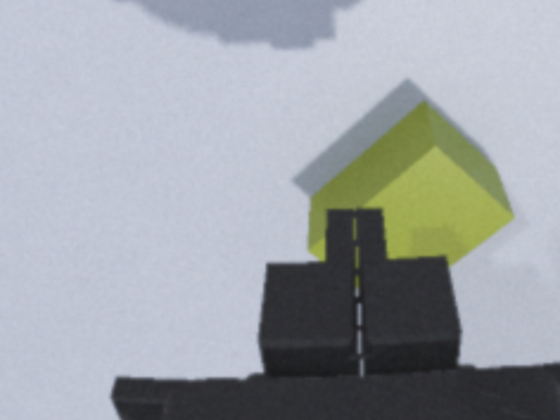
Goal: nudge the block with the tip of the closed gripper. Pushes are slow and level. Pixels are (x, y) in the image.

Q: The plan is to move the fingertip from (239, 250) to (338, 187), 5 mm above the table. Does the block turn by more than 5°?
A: Yes
